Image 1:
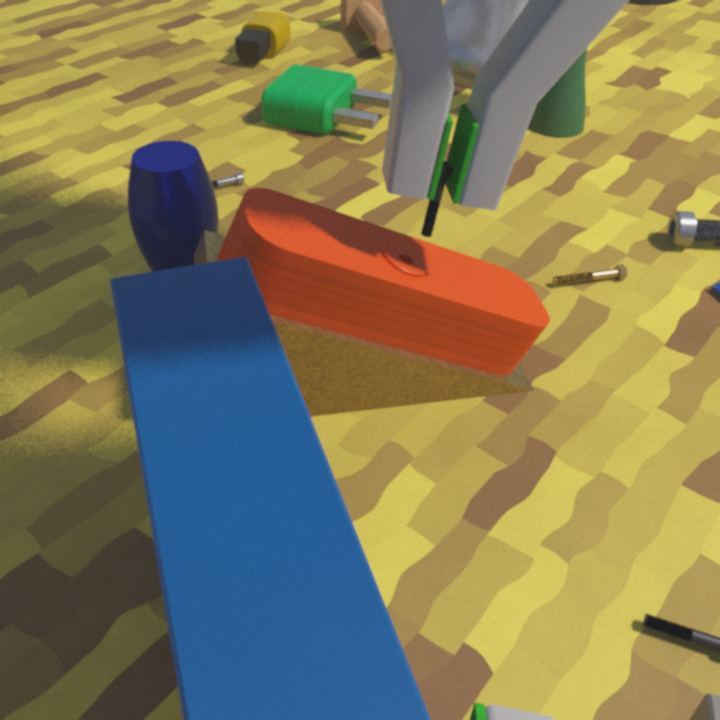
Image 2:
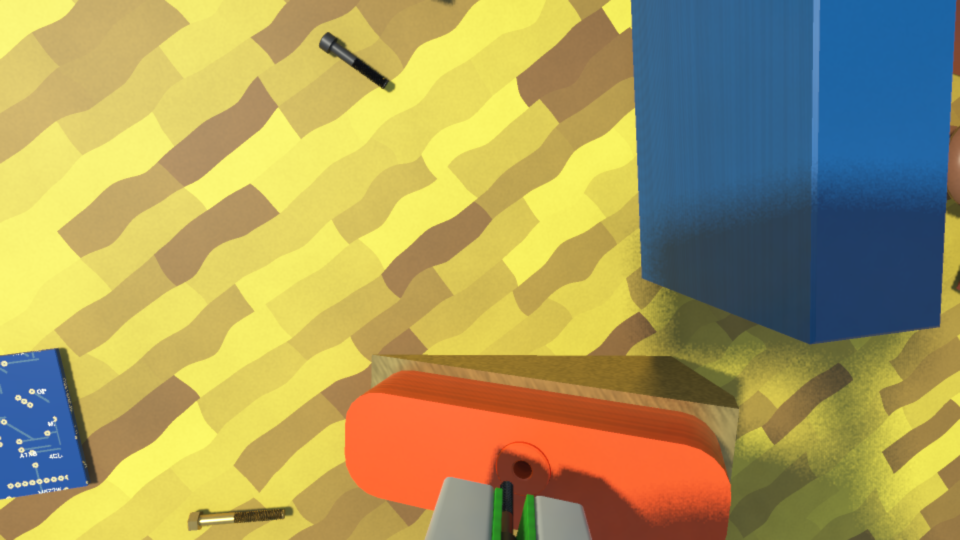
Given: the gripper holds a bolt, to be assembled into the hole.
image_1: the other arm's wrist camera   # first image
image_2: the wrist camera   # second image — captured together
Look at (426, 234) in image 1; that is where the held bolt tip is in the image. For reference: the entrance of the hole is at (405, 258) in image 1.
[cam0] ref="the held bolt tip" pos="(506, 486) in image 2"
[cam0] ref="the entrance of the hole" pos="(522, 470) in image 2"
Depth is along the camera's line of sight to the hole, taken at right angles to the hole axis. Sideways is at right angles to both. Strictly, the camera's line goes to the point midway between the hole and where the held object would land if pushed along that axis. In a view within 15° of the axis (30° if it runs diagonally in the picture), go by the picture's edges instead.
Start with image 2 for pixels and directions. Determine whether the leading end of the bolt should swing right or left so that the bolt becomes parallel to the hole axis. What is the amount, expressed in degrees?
Right, 15.5 degrees

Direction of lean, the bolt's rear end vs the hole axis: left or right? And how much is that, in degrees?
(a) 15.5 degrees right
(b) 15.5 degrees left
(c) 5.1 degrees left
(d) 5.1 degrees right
a

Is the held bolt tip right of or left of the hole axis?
Left

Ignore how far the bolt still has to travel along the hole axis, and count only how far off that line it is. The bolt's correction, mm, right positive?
1 mm
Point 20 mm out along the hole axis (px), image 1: (444, 193)
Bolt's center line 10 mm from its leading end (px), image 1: (435, 197)
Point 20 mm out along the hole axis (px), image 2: (498, 520)
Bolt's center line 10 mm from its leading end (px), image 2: (505, 519)
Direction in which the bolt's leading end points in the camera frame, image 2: [0.06, -0.25, 0.97]
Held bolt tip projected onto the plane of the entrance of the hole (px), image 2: (515, 468)
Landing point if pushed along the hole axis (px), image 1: (411, 260)

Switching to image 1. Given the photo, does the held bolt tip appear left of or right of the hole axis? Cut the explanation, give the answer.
Right

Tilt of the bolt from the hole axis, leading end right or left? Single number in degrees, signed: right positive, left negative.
+15.5

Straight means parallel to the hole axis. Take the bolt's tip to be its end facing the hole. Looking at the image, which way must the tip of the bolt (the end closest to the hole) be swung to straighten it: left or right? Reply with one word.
left
